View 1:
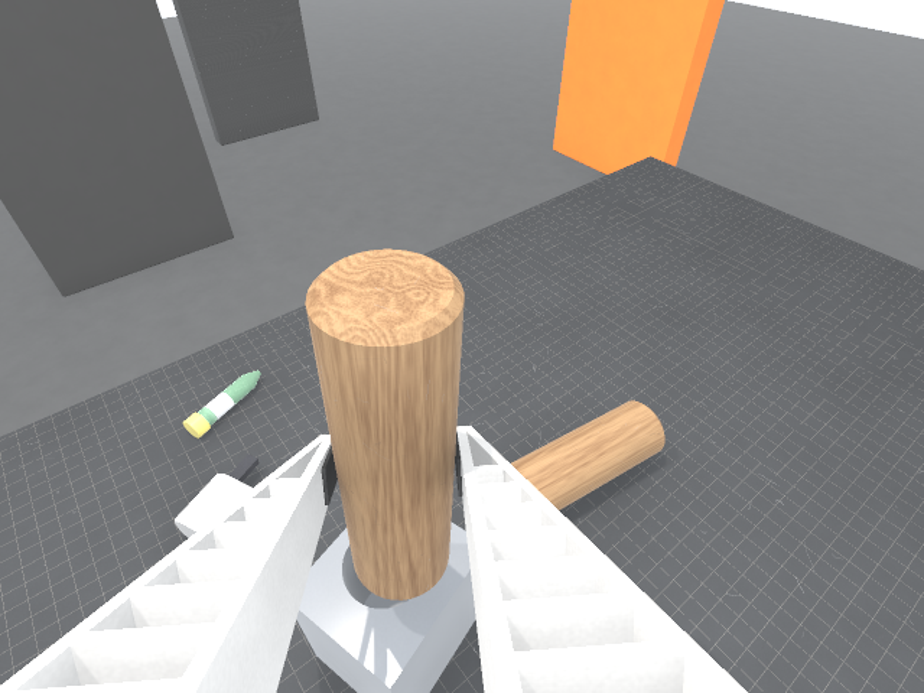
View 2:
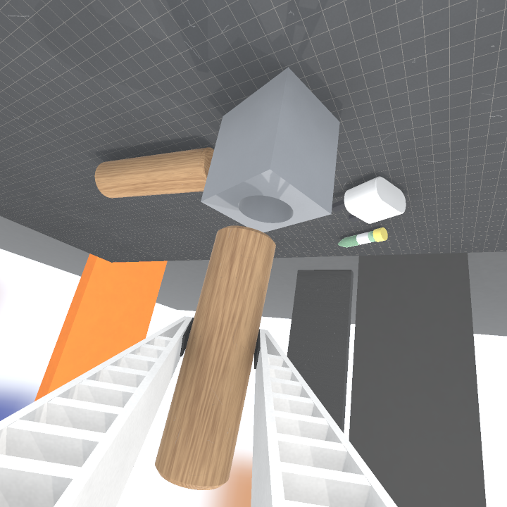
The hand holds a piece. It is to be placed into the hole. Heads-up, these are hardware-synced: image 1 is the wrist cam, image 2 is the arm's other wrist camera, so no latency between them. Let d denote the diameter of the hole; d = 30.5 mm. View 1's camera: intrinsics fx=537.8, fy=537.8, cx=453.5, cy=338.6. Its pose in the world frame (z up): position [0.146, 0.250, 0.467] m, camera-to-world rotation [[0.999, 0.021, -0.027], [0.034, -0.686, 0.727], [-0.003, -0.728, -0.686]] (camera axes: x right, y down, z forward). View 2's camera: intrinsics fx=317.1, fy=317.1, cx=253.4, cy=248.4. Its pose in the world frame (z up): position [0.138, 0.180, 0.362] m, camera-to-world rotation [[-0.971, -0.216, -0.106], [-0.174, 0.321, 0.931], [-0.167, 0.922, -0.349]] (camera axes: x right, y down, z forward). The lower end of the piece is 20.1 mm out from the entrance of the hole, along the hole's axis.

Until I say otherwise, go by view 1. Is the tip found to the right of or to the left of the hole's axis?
right
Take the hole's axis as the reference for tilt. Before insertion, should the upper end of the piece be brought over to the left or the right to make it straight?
left
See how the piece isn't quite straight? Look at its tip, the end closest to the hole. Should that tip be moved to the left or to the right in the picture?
Right
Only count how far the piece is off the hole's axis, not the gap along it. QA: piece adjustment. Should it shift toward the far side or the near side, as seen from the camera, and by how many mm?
Far side, 7.8 mm
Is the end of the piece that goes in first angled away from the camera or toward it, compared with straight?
toward
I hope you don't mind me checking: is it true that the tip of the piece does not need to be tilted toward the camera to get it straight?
Yes
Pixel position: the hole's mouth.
(385, 563)
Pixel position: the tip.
(401, 554)
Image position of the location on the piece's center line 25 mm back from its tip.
(399, 511)
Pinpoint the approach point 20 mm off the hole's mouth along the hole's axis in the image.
(380, 536)
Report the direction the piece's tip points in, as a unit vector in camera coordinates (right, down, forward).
[-0.03, 0.75, 0.66]
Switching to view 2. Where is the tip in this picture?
(247, 237)
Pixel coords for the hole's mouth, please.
(265, 210)
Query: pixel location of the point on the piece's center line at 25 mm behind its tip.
(235, 284)
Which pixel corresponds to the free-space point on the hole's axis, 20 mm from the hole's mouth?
(259, 244)
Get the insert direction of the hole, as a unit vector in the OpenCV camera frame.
[0.17, -0.92, 0.35]
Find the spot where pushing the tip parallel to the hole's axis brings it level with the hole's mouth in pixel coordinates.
(253, 202)
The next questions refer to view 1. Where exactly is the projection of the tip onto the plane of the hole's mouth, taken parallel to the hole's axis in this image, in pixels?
(405, 581)
